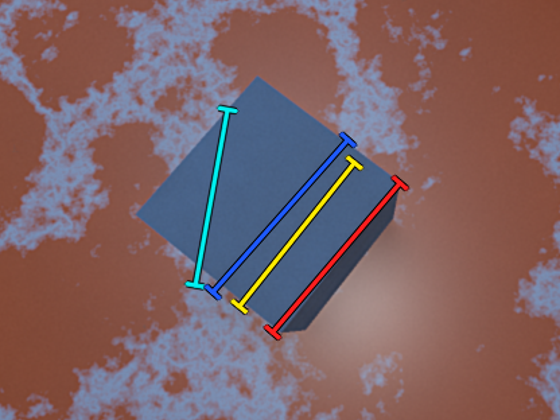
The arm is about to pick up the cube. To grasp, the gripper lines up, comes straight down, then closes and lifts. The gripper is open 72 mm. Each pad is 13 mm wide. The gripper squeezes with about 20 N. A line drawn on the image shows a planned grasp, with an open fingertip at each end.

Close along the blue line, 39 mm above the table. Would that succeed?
Yes
